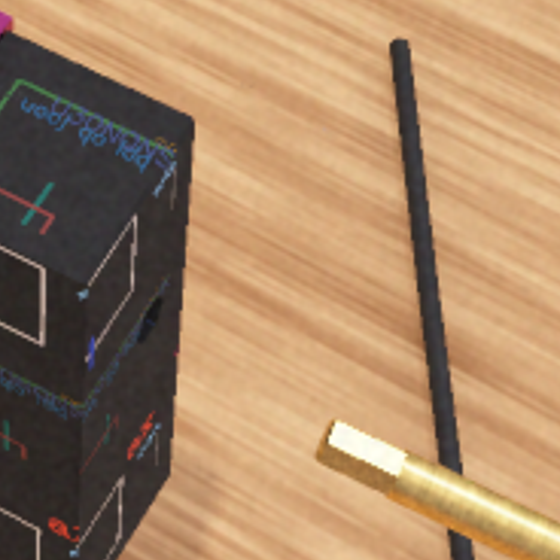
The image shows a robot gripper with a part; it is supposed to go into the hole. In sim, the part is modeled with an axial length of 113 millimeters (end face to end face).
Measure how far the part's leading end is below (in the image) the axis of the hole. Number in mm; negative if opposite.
3.6
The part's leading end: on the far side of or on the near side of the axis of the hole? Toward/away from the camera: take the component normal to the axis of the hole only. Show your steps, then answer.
Leading end at (323, 438), hole at (150, 320)
Gap along the axis ≈ 27.7 mm
Pushed straight in, it lands at (131, 342)
Its miss has a component of 7.6 px to the near side
Scale that way ≈ 1.86 px/mm
Offset = 7.6 / 1.86 = 4.1 mm
Answer: near side
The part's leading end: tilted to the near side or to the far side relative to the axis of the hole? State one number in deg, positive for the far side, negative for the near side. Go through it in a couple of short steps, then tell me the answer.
If it were straight, the part would be seen about 80° from end-on
It's seen about 96° from end-on
Its tail end leans 96 - 80 = 16° to the far side, so its leading end points to the near side
Answer: -16
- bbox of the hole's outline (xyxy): [136, 296, 162, 344]
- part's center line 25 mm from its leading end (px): (505, 525)
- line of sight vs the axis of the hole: 76°
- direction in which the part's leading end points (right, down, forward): [-0.91, -0.41, 0.09]
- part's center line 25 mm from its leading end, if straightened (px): (504, 530)
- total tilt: 17°
